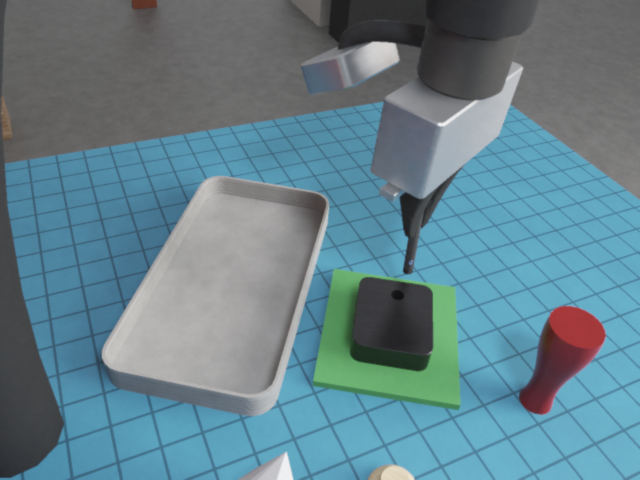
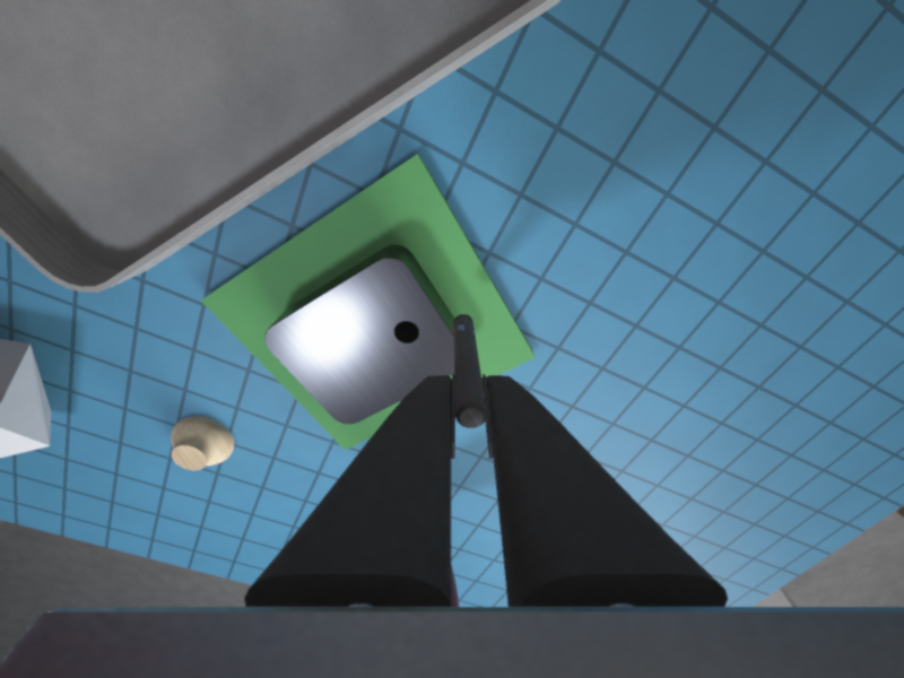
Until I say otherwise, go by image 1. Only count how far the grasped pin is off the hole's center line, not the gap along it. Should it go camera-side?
Yes.
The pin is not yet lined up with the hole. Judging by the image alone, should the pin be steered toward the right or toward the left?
Toward the left
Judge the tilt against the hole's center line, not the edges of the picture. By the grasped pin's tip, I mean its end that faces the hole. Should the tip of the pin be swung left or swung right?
It should be swung left.
